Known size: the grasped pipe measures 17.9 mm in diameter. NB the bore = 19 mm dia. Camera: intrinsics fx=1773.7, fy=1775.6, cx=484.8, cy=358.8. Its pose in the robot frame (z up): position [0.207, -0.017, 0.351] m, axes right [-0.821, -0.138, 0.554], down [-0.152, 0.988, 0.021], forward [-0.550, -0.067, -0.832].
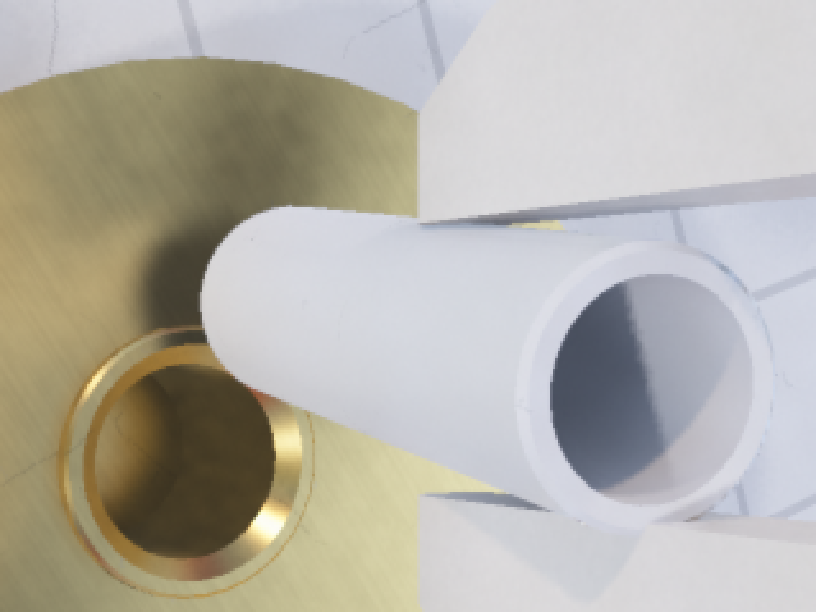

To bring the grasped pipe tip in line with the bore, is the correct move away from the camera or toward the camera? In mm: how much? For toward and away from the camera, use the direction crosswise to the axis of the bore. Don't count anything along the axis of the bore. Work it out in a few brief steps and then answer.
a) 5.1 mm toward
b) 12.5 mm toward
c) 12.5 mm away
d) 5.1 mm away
Tip at (293, 301), bore at (196, 462)
Gap along the axis ≈ 7.6 mm
Pushed straight in, it lands at (257, 302)
Its miss has a component of 48.5 px away from the camera
Scale that way ≈ 9.42 px/mm
Offset = 48.5 / 9.42 = 5.1 mm
Final answer: a

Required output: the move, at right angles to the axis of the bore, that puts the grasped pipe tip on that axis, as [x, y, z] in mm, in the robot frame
[3.9, 16.3, 0.0]

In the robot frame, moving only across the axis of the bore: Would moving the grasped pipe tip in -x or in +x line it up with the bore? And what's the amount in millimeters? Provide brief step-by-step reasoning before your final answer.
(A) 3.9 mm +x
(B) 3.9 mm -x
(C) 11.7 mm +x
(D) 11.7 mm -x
Move down in the image ≈ 15.9 mm, along [-0.08, 1.00, 0.00]
Move away from the camera ≈ -5.2 mm, along [-1.00, -0.08, 0.00]
x: 15.9 × -0.08 + -5.2 × -1.0 = 3.9 mm
Final answer: A

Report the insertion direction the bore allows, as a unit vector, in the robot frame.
[0.00, 0.00, -1.00]

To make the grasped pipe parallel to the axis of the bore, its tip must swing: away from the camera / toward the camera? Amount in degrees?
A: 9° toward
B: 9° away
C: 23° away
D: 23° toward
A

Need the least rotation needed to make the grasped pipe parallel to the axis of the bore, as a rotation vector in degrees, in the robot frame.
[6, -8, 0]

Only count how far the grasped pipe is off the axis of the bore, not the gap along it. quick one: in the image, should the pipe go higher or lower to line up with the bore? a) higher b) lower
b

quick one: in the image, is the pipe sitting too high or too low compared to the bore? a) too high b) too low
a

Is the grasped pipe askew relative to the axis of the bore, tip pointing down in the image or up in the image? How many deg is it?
Up, 6°

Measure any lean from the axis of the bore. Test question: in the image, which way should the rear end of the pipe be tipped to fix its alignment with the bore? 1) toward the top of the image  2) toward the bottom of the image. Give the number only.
1
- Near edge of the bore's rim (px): (102, 458)
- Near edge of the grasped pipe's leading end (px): (201, 291)
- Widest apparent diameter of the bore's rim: 198 px
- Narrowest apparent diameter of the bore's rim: 180 px
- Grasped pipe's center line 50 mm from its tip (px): (524, 358)
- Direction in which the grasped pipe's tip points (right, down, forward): [-0.42, -0.11, 0.90]
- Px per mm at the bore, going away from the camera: 9.6
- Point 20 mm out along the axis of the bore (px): (293, 479)
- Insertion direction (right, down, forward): [-0.55, -0.02, 0.83]
